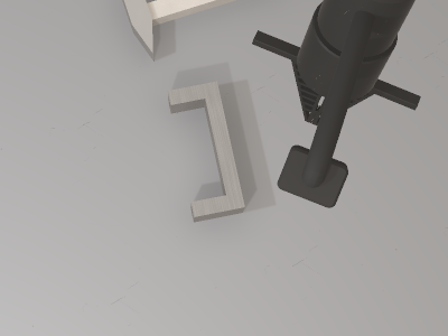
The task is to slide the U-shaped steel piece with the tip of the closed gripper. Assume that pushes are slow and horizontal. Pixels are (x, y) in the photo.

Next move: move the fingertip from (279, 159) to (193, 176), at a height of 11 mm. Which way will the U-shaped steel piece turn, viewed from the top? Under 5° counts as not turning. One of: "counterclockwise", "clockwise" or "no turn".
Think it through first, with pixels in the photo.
In the photo, it goes mostly left.
The center of mass is at (213, 150).
The push's line passes below the center of mass.
Pushing left, below the center of mass, turns it clockwise.
Answer: clockwise
